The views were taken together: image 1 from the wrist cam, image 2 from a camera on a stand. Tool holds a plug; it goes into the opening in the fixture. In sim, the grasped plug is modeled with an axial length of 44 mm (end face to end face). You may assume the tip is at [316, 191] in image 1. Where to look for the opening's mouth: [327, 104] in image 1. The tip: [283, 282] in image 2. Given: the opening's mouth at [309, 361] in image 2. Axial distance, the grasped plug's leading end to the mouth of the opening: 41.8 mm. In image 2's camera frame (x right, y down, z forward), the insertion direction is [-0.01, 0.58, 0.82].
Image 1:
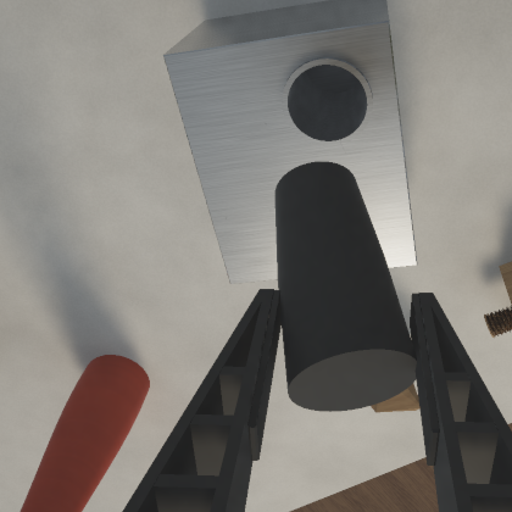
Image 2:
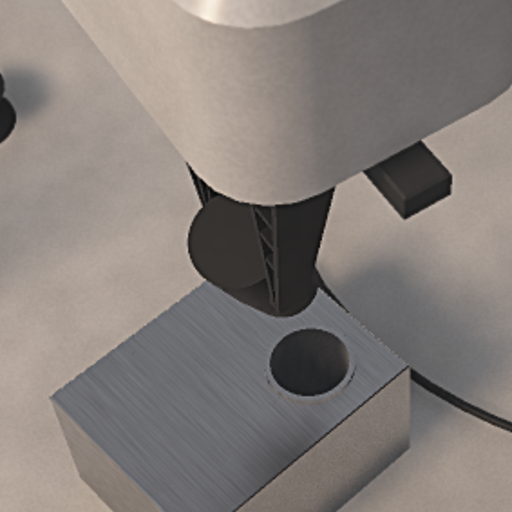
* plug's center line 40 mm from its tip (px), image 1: [350, 362]
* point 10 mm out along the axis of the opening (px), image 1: [324, 116]
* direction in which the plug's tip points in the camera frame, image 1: [-0.17, -0.74, 0.65]
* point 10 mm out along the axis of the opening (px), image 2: [307, 341]
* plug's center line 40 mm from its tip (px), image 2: [241, 243]
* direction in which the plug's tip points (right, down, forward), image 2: [0.15, 0.22, 0.96]
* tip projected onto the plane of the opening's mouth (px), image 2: [294, 371]
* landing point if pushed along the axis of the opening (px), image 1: [328, 121]
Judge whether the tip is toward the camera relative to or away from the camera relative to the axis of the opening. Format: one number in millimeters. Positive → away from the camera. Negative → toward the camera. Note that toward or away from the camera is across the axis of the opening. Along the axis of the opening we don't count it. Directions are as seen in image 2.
-3
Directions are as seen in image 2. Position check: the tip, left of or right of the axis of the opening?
left
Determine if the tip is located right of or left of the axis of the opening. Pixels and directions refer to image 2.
left
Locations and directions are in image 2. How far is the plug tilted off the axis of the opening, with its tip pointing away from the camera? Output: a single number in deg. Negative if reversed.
21
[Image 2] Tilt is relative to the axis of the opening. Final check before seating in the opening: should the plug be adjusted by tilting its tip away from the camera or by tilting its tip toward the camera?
It should be adjusted by tilting its tip 21° toward the camera.
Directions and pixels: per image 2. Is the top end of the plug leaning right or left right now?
Left
